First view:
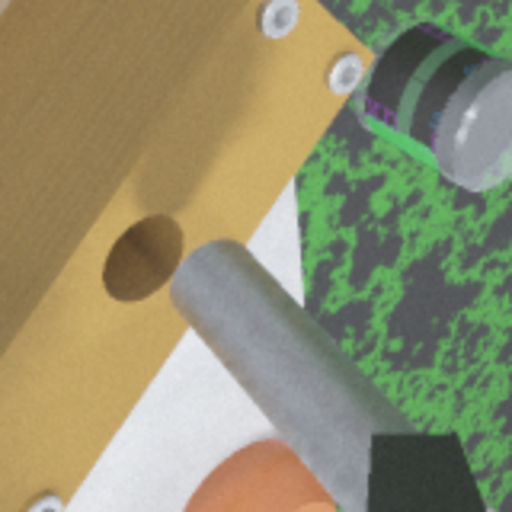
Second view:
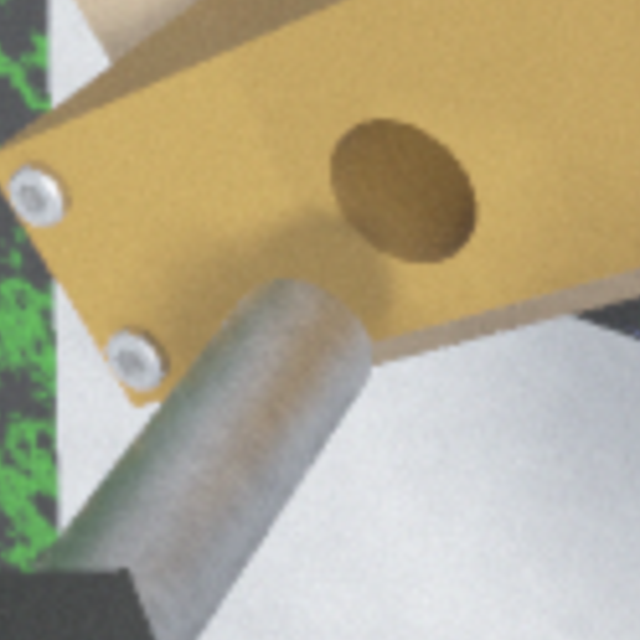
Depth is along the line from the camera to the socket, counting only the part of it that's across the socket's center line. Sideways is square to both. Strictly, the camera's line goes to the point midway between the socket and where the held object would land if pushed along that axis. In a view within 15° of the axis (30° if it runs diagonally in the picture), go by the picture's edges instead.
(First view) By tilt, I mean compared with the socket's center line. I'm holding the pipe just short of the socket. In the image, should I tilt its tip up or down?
Down
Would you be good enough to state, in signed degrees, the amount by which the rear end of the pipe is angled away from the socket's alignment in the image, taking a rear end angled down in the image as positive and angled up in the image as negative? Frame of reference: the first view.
+8°
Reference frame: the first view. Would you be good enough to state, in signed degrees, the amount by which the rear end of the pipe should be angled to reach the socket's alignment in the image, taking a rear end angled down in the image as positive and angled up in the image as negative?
-8°
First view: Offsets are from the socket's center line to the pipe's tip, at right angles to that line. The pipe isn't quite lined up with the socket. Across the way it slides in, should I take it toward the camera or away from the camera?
away
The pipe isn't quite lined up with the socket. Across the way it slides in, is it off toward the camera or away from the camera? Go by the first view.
toward
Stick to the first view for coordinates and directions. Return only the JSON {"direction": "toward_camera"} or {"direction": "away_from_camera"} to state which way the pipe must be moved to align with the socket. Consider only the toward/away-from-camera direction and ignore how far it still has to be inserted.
{"direction": "away_from_camera"}
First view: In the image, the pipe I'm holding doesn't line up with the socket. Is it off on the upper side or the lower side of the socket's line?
upper
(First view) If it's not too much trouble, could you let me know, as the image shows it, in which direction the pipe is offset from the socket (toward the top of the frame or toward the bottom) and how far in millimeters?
Toward the top of the frame, 3.7 mm
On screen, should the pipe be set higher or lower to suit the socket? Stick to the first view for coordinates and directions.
lower
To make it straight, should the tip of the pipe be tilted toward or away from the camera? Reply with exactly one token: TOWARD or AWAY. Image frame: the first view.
TOWARD
